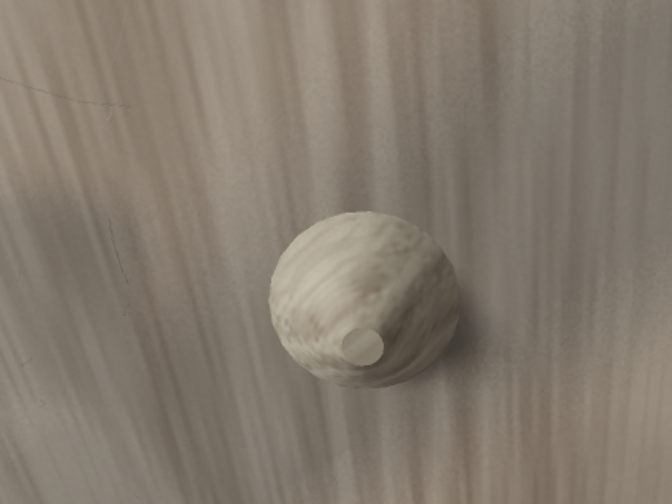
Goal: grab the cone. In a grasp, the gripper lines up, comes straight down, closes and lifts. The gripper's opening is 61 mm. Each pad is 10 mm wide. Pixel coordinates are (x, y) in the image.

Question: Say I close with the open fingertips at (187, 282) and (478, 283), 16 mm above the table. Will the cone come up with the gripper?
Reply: No.
